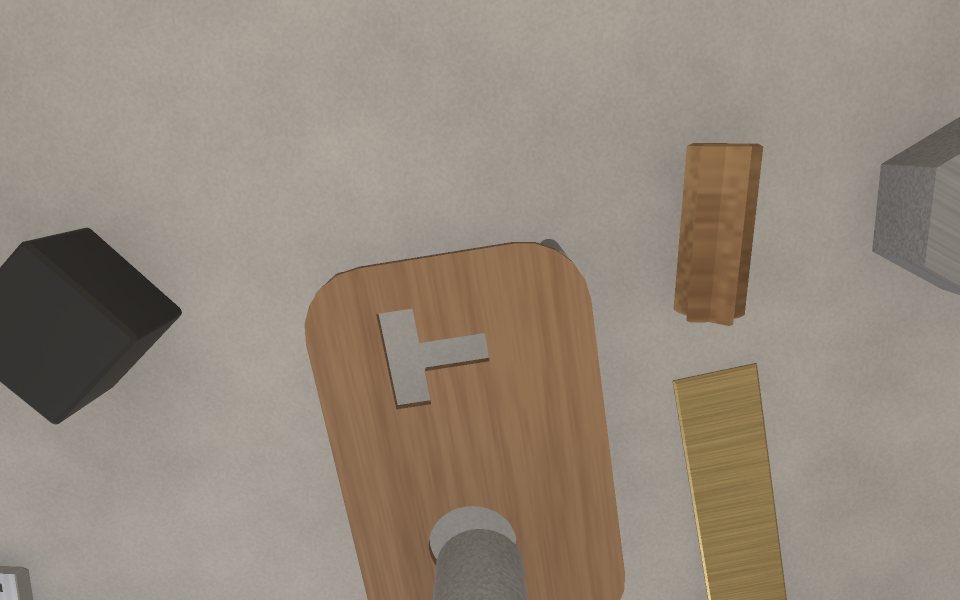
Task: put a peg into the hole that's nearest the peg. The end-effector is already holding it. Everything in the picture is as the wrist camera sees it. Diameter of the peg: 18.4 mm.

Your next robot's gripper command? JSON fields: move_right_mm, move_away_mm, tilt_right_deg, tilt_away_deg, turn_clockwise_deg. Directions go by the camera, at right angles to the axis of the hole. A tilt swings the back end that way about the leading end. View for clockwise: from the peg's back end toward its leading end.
{"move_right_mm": -1.6, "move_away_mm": -2.5, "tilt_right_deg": 0, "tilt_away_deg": 0, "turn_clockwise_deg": 0}
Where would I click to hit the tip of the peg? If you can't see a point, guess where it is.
(479, 561)
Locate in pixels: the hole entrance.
(472, 545)
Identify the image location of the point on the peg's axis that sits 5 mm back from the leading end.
(479, 577)
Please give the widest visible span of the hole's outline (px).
88 px
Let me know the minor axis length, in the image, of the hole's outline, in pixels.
76 px
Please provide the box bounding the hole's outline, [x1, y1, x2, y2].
[428, 506, 516, 583]
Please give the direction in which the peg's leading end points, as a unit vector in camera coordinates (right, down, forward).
[0.00, -0.25, 0.97]
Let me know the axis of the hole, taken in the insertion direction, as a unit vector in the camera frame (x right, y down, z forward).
[0.00, -0.25, 0.97]
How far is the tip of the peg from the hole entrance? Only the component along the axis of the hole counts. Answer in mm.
2 mm
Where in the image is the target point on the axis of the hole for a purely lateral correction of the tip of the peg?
(472, 551)
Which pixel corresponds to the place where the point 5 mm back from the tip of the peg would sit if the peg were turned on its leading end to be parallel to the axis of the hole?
(479, 577)
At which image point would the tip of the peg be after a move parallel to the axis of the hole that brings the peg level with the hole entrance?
(479, 555)
